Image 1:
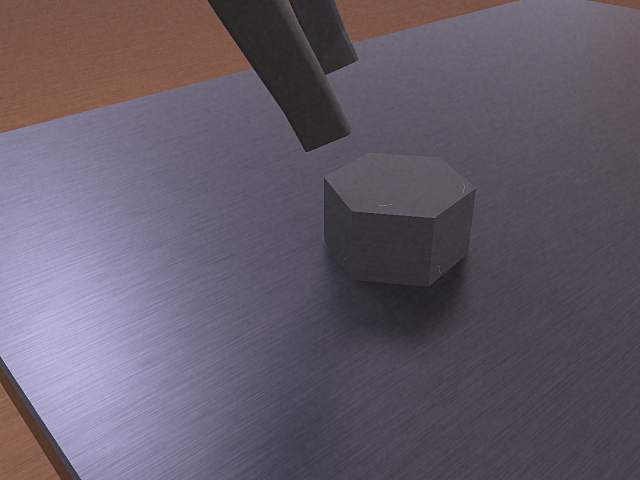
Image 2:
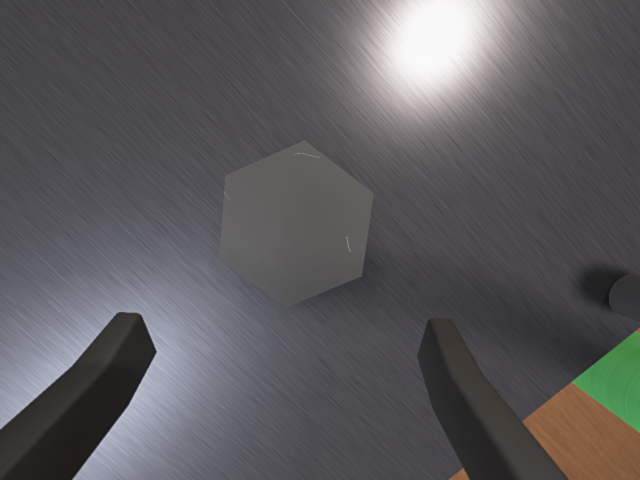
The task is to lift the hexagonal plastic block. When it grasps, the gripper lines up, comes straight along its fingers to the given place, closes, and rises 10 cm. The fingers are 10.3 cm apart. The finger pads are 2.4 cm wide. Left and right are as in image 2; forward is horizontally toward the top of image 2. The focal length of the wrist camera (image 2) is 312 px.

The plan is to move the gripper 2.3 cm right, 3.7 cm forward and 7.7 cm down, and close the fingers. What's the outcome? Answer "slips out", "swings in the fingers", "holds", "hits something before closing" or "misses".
hits something before closing

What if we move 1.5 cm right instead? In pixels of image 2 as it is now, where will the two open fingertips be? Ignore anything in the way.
[188, 334] and [460, 339]

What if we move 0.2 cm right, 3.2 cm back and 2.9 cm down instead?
[191, 370] and [404, 374]

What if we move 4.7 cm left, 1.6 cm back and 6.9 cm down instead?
[134, 309] and [305, 312]

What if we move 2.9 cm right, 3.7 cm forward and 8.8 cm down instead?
[264, 219] and [425, 222]

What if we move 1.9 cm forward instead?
[145, 286] and [424, 292]

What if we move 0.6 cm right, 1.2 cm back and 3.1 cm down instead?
[198, 330] and [412, 334]
